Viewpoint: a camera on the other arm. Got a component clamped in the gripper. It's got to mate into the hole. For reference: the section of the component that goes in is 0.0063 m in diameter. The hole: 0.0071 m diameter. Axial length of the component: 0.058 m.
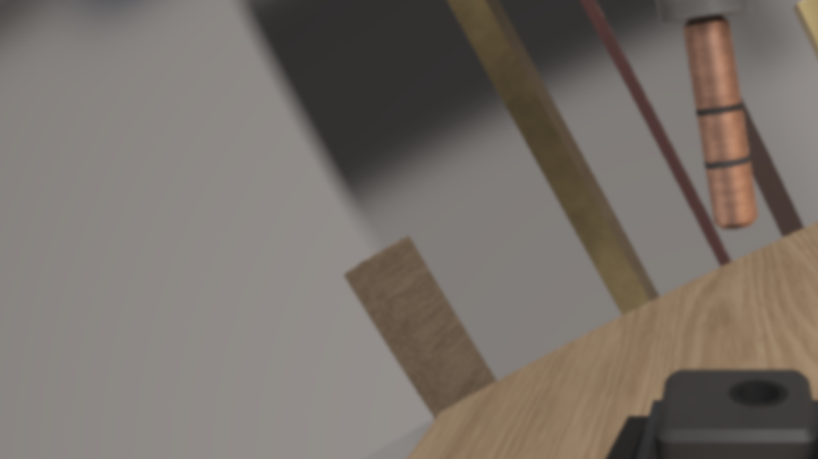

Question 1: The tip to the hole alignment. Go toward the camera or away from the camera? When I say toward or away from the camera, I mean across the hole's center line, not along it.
Away
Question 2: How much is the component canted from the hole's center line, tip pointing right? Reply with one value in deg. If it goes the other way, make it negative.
8
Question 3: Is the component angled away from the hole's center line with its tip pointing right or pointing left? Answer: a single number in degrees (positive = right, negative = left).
8
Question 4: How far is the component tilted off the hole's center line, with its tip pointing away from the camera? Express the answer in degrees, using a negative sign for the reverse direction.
-2
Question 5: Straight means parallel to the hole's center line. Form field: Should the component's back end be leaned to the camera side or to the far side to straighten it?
The back end should be leaned 2° to the camera side.
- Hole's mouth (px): [758, 393]
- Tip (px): [736, 225]
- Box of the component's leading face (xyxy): [721, 221, 752, 229]
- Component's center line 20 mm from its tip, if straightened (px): [736, 86]
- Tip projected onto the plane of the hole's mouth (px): [736, 402]
